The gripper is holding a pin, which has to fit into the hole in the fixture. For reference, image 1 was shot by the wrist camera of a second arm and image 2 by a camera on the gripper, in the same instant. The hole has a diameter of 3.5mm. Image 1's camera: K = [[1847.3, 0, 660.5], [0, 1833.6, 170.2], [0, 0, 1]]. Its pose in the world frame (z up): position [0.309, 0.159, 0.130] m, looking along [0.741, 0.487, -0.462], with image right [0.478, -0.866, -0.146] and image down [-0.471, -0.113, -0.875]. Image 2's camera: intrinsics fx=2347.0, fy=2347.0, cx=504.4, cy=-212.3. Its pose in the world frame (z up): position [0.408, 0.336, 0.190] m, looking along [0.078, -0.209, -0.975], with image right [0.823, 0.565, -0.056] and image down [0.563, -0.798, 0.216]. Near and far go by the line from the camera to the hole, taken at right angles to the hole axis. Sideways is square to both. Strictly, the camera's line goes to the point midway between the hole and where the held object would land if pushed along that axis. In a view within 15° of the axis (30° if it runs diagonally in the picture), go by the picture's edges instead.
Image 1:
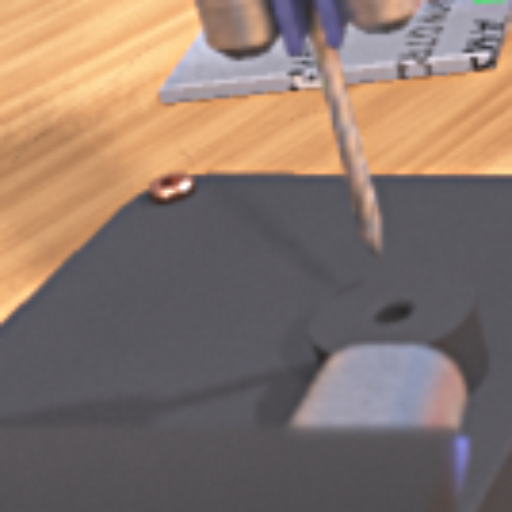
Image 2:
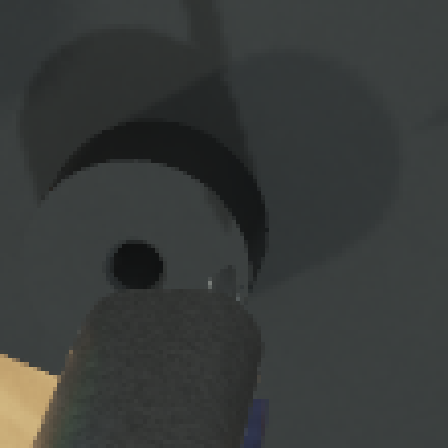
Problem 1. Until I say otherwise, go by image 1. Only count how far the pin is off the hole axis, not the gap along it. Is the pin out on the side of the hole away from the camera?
Yes
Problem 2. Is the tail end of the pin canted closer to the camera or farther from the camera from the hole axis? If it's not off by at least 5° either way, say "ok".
ok
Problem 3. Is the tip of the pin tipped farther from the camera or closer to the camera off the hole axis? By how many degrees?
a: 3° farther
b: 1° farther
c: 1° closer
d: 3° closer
d
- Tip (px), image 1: (378, 260)
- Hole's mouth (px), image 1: (391, 310)
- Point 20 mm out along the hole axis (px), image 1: (343, 121)
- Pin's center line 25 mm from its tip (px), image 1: (317, 18)
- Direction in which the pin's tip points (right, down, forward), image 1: [0.16, 0.90, 0.41]
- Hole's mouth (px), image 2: (135, 268)
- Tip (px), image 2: (230, 267)
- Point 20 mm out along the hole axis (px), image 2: (65, 408)
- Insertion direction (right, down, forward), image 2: [0.06, -0.22, 0.97]
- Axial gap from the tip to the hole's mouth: 1.9 mm
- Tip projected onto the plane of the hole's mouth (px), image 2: (235, 255)
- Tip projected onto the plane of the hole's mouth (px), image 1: (383, 276)
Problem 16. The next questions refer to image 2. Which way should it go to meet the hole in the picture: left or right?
Left
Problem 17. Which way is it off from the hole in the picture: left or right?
Right
